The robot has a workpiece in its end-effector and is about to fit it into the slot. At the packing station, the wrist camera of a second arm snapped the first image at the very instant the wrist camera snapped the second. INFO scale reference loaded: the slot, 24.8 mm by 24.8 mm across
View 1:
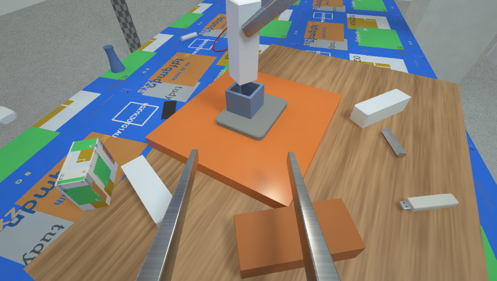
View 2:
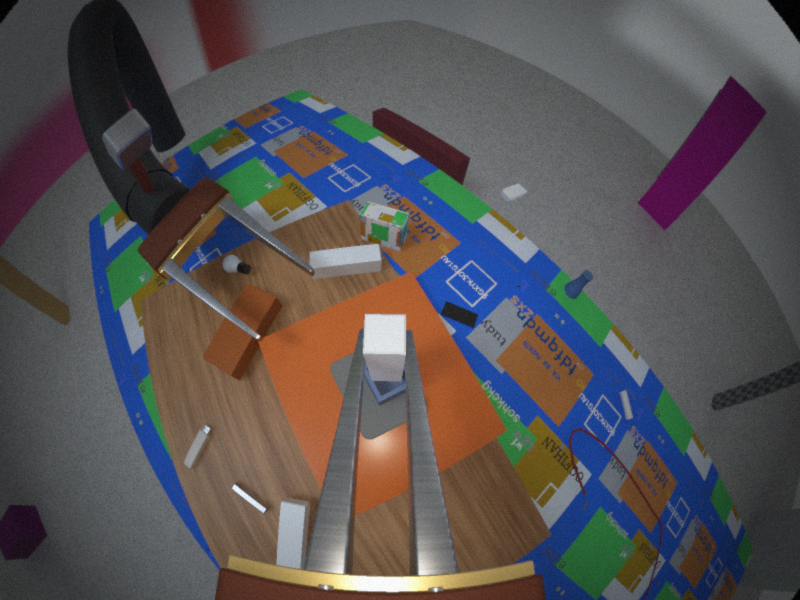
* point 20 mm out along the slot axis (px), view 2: (389, 368)
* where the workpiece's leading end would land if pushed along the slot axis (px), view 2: (386, 371)
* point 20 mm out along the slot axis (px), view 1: (244, 70)
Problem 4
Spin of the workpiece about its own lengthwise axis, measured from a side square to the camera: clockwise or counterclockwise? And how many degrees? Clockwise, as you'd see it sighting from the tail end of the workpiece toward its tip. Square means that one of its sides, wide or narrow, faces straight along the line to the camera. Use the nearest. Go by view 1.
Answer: 31° counterclockwise
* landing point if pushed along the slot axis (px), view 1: (243, 88)
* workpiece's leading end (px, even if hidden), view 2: (386, 367)
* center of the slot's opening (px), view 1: (245, 87)
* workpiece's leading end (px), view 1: (243, 78)
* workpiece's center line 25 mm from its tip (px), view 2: (386, 358)
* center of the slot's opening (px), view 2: (388, 374)
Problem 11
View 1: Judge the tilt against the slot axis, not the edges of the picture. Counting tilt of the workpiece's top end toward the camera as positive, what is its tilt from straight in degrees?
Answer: 2°
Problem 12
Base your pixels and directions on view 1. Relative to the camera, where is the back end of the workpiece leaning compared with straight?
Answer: Toward the camera
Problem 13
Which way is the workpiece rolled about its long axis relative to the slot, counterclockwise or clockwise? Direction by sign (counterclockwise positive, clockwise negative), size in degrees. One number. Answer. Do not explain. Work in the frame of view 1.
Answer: -29
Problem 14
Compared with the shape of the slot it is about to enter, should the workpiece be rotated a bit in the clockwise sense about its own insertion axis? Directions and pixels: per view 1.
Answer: No
